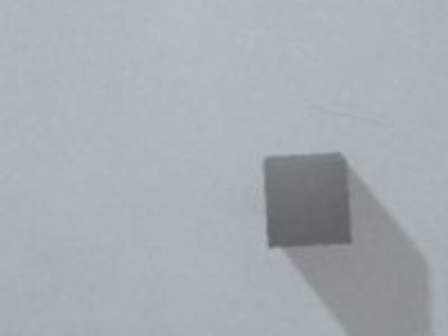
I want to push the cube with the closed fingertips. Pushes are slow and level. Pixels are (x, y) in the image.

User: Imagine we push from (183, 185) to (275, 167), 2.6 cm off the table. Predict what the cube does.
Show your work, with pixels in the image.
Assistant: In the image, it goes mostly right.
The center of mass is at (305, 197).
The push's line passes above the center of mass.
Pushing right, above the center of mass, turns it clockwise.
Answer: It slides, and turns clockwise by about 15° (seen from above).
